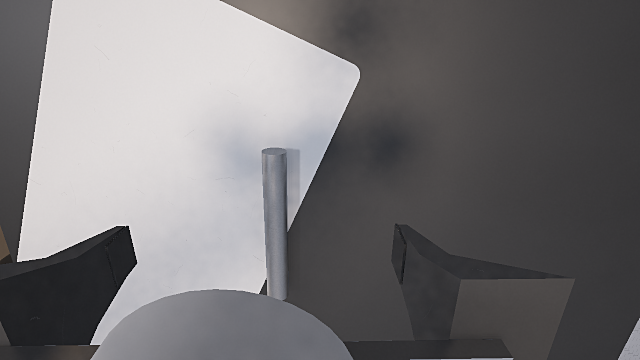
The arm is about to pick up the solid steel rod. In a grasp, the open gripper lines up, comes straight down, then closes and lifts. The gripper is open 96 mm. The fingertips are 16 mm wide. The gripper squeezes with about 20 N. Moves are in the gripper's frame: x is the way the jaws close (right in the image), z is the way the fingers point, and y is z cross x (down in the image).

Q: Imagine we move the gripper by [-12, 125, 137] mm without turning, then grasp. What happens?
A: It's held firmly, and lifts cleanly.
